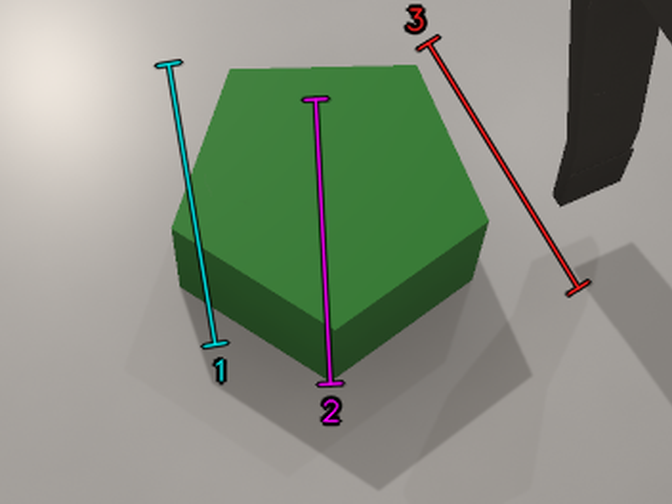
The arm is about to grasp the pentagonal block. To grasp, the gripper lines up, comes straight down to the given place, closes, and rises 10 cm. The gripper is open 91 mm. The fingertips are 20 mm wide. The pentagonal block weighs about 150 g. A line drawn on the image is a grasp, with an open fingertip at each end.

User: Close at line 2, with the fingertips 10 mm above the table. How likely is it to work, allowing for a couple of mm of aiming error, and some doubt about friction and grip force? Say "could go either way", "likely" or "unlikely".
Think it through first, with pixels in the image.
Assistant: Open fingertips: (315, 99) and (330, 383)
Way in: clear.
The fingers overlap it by 25 mm from their tips.
Width at the pads: 79 mm
Once gripped, the pads press on it head-on.
Weight: about 150 g
Center of mass: (326, 211), 4 mm horizontally from the middle of where it's gripped
The pads can hold that.
Answer: likely
